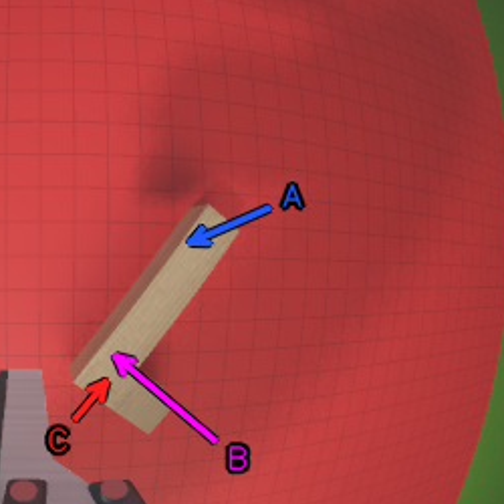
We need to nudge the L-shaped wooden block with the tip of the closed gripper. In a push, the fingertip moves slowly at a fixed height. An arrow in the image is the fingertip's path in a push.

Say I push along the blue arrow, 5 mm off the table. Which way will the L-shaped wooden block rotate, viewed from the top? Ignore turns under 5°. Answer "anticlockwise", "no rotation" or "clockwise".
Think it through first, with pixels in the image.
The push goes from (268, 208) to (191, 242).
In the image, it goes mostly left.
The center of mass is at (149, 322). Projected to the push's height, it's at (145, 319).
The push's line passes above the center of mass.
Pushing left, above the center of mass, turns it counterclockwise.
Answer: anticlockwise
